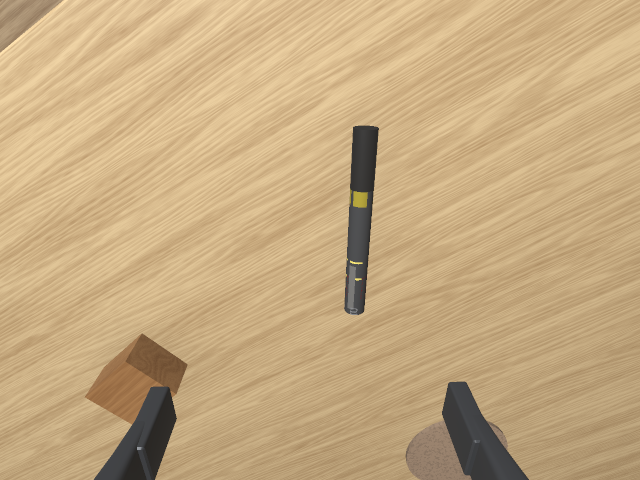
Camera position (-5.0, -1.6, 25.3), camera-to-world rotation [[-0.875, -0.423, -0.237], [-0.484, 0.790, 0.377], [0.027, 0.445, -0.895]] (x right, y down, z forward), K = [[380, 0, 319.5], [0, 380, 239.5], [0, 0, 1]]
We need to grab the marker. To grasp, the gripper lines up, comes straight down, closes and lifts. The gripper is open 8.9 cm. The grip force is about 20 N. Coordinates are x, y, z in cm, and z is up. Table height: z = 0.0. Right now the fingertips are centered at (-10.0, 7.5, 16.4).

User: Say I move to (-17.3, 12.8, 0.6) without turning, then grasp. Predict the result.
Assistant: It's held firmly, and lifts cleanly.

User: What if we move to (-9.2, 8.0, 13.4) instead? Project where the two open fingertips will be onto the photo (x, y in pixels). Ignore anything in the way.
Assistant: (175, 341) and (398, 338)

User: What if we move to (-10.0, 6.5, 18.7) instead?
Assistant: (162, 451) and (496, 444)

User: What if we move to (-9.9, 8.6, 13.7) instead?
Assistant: (184, 363) and (404, 360)

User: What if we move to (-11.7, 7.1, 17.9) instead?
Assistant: (219, 453) and (512, 447)
